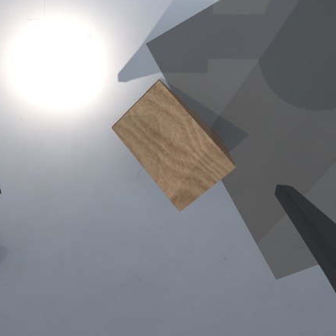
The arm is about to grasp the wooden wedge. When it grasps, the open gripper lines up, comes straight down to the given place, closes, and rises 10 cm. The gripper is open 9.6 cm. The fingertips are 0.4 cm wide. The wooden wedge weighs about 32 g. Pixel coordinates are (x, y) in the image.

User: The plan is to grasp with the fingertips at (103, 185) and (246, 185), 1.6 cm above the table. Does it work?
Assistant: No.
